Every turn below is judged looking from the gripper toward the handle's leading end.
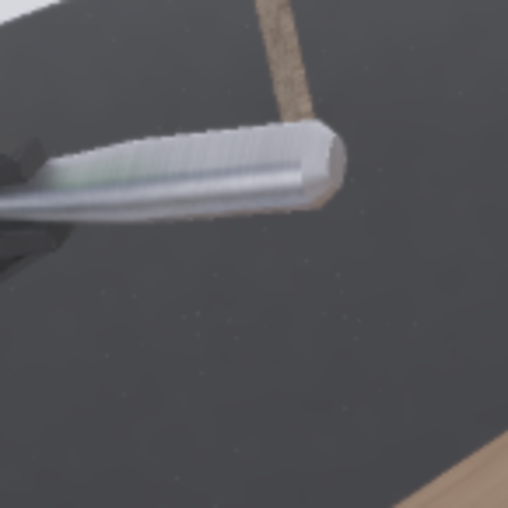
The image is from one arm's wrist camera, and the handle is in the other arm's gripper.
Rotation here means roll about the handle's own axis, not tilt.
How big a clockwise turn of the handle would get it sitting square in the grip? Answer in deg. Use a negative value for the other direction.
-27
